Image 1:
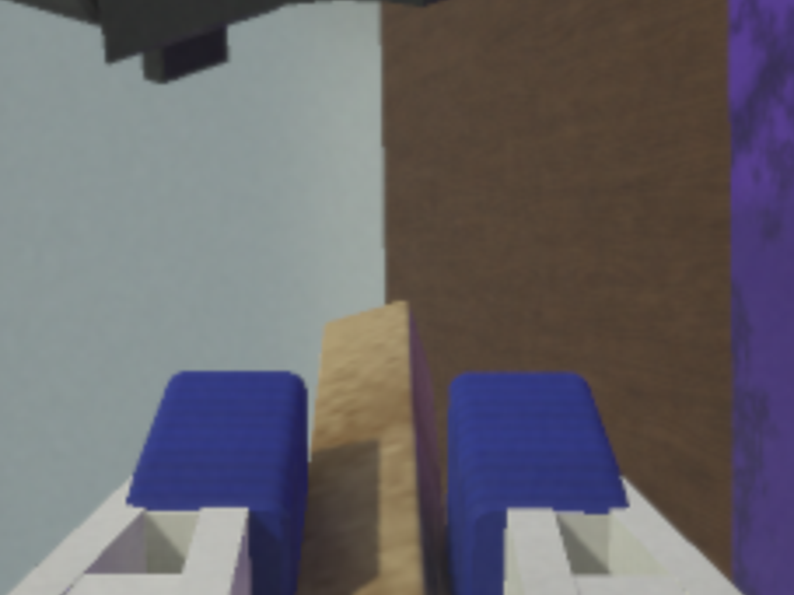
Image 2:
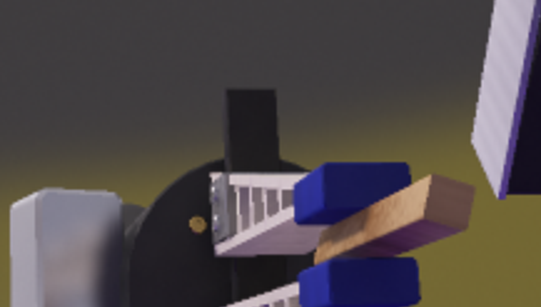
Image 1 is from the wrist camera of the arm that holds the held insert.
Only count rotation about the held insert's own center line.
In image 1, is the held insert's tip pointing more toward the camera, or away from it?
Away
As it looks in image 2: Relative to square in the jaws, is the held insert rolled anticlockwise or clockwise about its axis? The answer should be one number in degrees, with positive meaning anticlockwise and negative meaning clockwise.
-17
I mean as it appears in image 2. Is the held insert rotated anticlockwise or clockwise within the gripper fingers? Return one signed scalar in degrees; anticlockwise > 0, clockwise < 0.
-17
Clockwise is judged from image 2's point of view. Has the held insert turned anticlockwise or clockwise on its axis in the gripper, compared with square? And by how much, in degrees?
17° clockwise
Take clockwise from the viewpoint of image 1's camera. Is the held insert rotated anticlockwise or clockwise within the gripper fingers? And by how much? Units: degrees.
17° anticlockwise
